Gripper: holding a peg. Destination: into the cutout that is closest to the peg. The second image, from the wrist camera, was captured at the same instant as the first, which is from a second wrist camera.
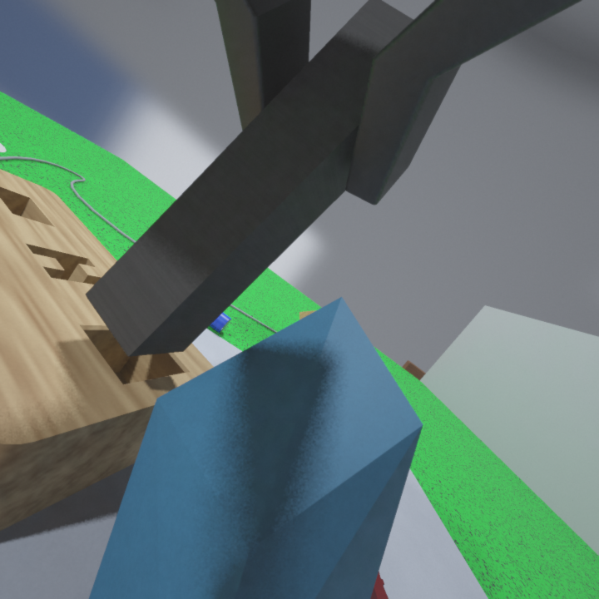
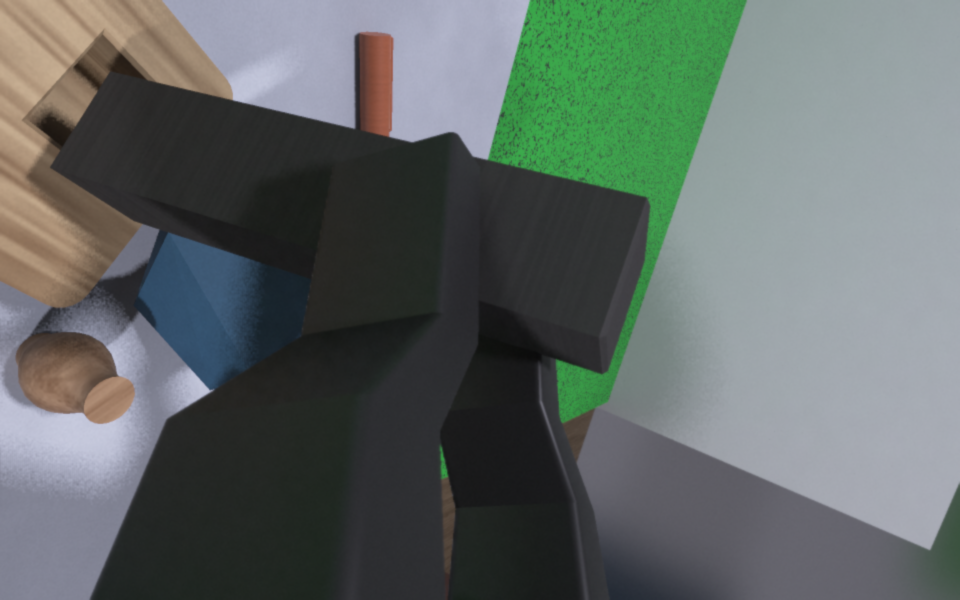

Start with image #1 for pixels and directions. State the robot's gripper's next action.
Swing the peg's tail end 9 deg to the left, pivoting on its leading end. Turn it 5 deg clockwise, as seen from its tail end. Move the peg 4.3 mm to the right and 5.0 mm further from the camera. Then guide it straight in.
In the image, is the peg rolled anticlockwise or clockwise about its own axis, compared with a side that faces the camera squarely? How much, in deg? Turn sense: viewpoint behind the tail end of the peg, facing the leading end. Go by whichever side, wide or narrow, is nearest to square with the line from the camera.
Clockwise, 33 deg
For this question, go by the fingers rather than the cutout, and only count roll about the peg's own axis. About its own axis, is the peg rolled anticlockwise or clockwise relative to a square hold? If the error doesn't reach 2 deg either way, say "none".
none
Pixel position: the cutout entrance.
(139, 350)
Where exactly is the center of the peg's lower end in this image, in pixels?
(137, 327)
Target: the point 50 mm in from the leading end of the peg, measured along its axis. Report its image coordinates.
(256, 207)
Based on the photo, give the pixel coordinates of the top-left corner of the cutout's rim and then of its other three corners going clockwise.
(84, 327), (150, 328), (186, 370), (124, 382)
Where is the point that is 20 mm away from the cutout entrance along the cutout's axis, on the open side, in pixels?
(173, 302)
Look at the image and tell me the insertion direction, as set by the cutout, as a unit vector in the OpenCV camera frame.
[-0.60, 0.79, 0.11]
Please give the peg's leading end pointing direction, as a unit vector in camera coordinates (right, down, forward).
[-0.71, 0.70, 0.05]
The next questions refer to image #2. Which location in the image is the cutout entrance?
(113, 116)
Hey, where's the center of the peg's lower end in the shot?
(119, 149)
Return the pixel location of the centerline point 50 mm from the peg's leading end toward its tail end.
(321, 206)
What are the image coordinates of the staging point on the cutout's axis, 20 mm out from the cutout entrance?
(170, 135)
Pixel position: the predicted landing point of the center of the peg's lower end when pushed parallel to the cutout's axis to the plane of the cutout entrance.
(93, 140)
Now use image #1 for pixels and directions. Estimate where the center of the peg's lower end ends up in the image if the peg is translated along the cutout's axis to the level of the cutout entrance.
(120, 352)
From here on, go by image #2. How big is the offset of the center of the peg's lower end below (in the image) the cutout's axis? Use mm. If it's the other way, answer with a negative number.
+6.1
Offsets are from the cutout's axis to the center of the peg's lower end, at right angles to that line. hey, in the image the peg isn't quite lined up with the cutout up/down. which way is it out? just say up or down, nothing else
down
